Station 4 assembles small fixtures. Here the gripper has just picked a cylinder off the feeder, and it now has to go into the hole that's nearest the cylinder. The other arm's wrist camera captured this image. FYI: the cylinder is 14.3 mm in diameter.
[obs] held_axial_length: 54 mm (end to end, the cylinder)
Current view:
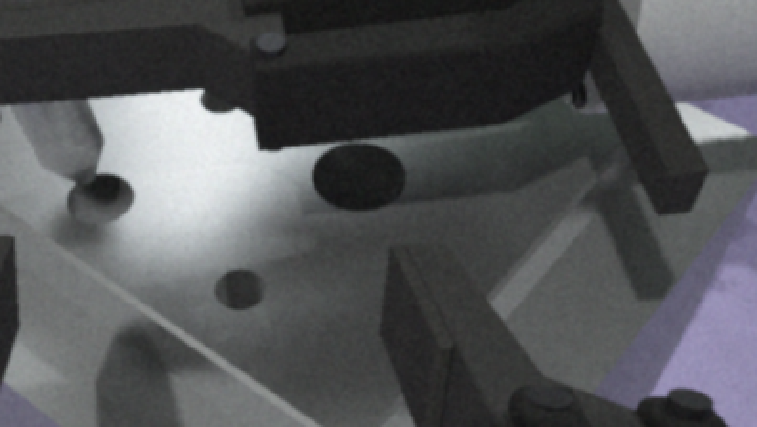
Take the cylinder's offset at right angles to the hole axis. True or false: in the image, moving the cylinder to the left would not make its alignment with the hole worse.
False
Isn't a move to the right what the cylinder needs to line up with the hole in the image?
Yes
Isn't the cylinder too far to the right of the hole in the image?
No
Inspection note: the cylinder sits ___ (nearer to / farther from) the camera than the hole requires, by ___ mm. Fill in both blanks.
Farther from, 3.9 mm
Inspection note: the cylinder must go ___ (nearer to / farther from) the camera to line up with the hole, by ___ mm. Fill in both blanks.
Nearer to, 3.9 mm
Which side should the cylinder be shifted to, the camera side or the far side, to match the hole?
The camera side, 3.9 mm.
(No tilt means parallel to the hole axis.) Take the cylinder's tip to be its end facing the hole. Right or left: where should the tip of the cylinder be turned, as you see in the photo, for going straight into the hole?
left
